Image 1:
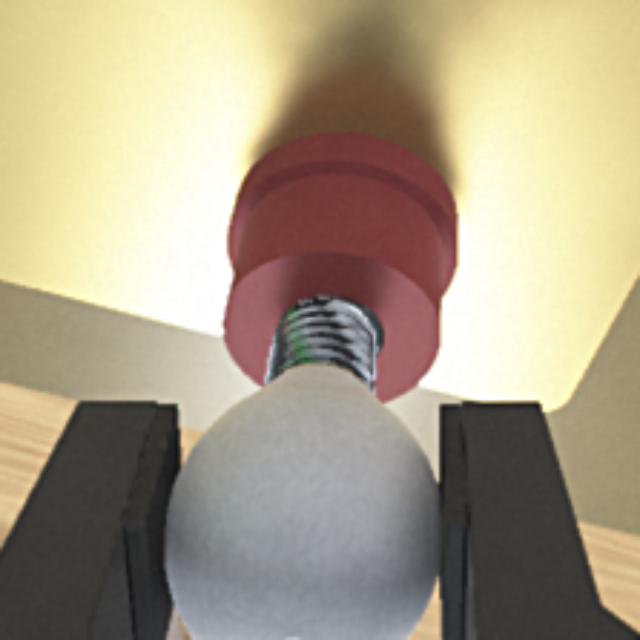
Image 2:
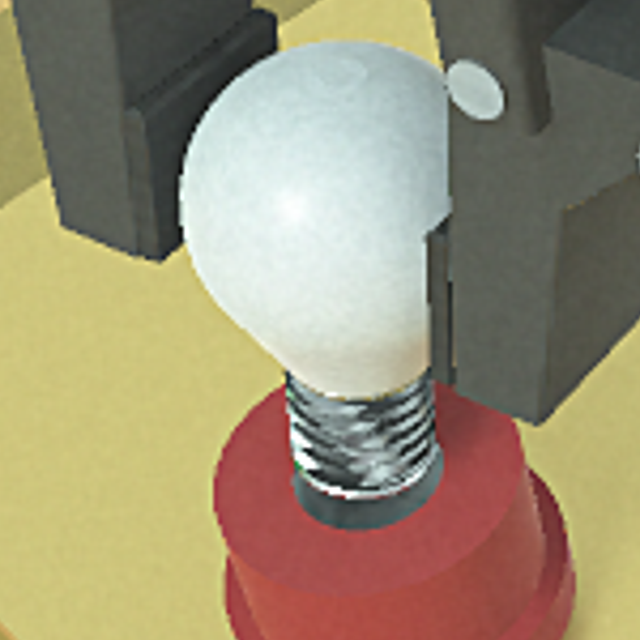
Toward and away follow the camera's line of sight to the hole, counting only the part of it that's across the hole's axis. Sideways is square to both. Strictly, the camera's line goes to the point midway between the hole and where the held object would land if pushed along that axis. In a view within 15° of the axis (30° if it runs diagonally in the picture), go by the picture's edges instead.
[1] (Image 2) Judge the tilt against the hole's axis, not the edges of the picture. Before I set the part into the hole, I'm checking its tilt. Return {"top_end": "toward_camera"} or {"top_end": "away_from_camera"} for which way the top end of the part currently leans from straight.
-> {"top_end": "away_from_camera"}

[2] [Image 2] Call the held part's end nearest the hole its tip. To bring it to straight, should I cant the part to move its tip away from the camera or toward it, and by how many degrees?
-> Tip away from the camera, 5°

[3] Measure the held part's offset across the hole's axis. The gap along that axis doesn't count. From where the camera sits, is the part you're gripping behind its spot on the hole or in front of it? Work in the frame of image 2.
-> Behind

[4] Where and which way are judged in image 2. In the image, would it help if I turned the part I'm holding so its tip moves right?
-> Yes

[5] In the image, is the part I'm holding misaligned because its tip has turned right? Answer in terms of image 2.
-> No

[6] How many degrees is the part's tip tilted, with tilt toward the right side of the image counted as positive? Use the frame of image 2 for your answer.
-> -10°
